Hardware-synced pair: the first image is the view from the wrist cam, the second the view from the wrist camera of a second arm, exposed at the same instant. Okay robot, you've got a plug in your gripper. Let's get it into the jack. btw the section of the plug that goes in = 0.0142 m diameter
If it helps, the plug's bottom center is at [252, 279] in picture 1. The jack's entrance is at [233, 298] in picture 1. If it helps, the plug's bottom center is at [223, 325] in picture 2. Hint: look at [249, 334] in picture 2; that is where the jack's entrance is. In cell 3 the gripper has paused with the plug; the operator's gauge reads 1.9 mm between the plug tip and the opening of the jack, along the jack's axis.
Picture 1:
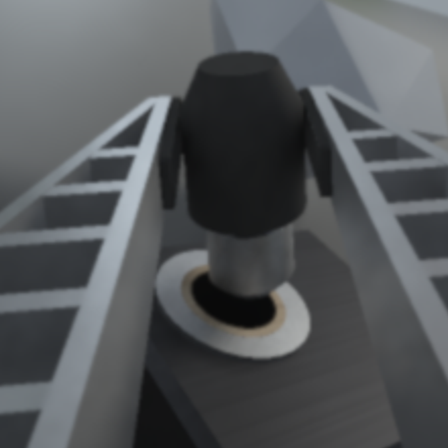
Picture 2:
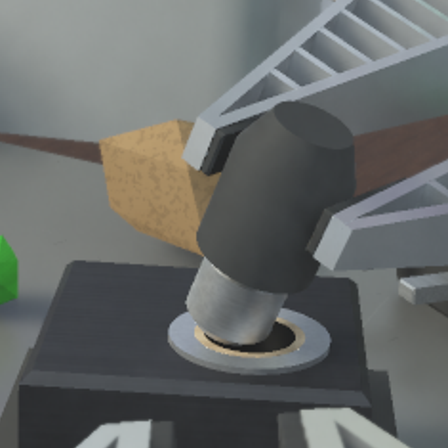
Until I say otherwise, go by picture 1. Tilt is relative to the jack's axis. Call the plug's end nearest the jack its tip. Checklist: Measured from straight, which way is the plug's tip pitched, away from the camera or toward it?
The tip is pitched 6° away from the camera.
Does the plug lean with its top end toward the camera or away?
toward
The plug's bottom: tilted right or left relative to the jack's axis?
Right
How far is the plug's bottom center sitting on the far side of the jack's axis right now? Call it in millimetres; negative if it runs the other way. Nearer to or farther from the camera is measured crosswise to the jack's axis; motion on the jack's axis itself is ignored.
4
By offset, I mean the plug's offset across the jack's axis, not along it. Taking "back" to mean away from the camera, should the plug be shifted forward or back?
forward
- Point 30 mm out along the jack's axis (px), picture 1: [291, 130]
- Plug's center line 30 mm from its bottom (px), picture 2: [294, 168]
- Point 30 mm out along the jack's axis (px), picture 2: [261, 153]
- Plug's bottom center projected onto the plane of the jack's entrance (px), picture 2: [223, 336]
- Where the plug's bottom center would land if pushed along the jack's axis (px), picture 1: [248, 288]
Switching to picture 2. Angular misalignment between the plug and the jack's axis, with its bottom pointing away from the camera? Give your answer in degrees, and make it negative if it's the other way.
11
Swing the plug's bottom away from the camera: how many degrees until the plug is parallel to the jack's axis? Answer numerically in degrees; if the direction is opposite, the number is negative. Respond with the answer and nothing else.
-11
